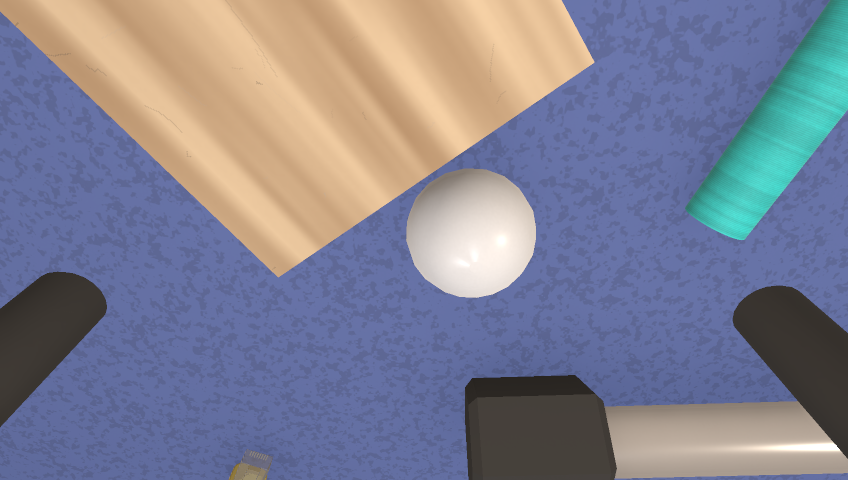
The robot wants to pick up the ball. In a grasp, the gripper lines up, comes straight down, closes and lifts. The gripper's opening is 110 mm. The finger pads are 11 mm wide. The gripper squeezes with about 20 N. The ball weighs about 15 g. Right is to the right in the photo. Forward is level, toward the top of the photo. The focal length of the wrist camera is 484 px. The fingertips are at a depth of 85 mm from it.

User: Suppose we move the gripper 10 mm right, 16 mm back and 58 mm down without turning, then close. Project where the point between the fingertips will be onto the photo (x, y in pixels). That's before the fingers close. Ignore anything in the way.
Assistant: (455, 231)

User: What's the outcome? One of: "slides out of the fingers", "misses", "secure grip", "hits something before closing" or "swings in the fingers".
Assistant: secure grip

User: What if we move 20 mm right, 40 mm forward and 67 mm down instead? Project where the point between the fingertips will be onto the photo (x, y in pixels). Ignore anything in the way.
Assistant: (501, 21)

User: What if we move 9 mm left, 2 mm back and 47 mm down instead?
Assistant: (390, 200)

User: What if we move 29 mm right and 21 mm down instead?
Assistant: (557, 246)
